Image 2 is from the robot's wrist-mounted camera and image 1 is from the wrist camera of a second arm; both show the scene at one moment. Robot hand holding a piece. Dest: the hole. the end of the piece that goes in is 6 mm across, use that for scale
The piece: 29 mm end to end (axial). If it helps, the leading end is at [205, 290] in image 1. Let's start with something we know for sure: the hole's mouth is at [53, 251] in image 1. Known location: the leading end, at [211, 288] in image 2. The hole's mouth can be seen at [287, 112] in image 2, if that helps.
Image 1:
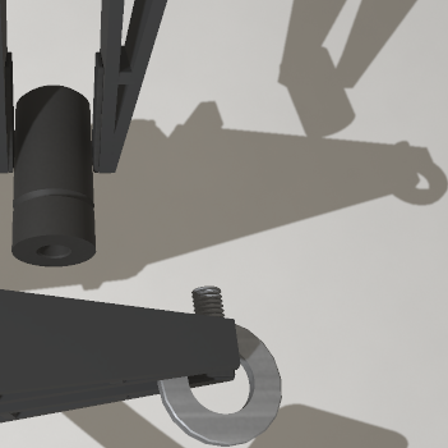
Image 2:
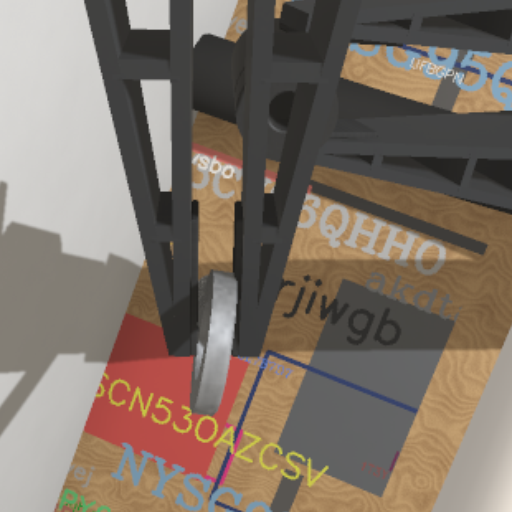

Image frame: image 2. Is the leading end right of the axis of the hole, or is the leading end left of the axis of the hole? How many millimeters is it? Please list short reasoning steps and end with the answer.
Leading end at [211, 288], hole at [287, 112]
Gap along the axis ≈ 5.5 mm
Pushed straight in, it lands at [211, 274]
Its miss has a component of 91.0 px left
Scale that way ≈ 5.86 px/mm
Offset = 91.0 / 5.86 = 15.5 mm
Final answer: Left, 15.5 mm
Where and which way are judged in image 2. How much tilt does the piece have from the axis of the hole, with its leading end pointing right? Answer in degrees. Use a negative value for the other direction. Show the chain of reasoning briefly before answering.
Leading end at [211, 288]
20 mm back along its center line: [212, 350]
If it were straight, that would be at [212, 349]
The difference has a component of 0.4 px right
At about 6.48 px/mm, that's 0.4 / 6.48 = 0.1 mm
Its tail end leans asin(0.1 / 20) = 0° that way
Final answer: 0
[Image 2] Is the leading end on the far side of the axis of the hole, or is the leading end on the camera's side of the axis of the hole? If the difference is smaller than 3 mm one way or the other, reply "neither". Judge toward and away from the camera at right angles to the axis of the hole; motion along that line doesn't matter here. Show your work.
Image 2: leading end at [211, 288], hole at [287, 112]
Image 1: leading end at [205, 290], hole at [53, 251]
Let g be the gap along the axis, d the offset away from image 2's camera, and s the offset to the right in image 2
s ≈ -15.5 mm
In image 2 it looks 24.8 mm out along the axis: 0.29 g + 0.94 d + 0.18 s = 24.8
In image 1 it looks 7.9 mm out along the axis: 0.93 g - 0.1 d - 0.36 s = 7.9
Solving: g = 5.5 mm, d = 27.7 mm
Final answer: Far side
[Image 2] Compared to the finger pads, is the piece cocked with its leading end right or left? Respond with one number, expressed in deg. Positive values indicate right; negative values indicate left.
0
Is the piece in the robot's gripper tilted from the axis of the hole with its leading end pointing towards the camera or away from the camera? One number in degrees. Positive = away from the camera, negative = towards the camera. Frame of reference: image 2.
-1
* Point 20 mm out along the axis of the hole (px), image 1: [54, 354]
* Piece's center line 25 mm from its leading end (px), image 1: [224, 422]
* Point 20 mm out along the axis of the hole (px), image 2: [298, 152]
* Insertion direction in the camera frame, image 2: [-0.01, -0.52, 0.85]
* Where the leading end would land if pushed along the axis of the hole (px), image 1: [202, 264]
